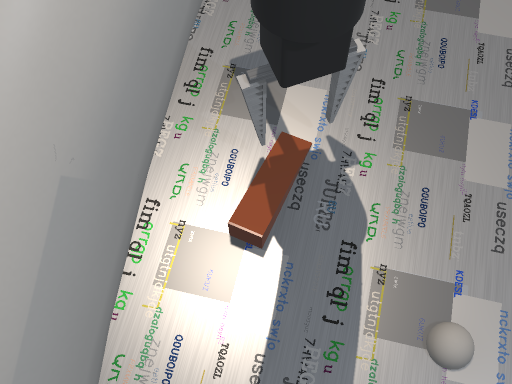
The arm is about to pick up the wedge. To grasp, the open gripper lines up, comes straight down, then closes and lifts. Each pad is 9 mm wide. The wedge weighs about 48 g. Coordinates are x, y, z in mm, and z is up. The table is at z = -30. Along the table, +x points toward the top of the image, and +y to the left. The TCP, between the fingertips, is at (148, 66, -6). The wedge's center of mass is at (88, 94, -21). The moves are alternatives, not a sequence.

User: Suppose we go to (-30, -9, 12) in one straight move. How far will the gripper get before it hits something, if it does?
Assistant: All the way

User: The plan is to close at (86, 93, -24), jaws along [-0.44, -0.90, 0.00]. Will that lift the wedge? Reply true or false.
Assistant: true

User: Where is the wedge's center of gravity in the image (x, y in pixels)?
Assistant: (265, 197)

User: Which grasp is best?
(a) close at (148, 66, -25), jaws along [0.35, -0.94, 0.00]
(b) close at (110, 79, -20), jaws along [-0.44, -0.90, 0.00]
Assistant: (b)

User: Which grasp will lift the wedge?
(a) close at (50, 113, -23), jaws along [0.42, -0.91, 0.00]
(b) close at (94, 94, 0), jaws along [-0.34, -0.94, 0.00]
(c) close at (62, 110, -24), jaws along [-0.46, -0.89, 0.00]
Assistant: (c)

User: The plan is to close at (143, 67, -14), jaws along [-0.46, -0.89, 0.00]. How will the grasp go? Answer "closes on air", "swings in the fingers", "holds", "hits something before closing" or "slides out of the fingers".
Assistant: closes on air

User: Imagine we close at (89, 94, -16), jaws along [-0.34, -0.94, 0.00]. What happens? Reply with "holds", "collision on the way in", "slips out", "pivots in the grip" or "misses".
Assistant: holds

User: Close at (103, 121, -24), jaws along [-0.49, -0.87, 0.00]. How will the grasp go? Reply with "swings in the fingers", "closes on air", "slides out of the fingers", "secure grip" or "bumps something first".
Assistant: bumps something first

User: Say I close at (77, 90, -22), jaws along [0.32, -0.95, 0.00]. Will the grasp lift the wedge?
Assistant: No

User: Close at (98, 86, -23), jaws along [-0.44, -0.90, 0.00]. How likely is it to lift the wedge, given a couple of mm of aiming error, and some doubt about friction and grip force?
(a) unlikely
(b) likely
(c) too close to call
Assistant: b
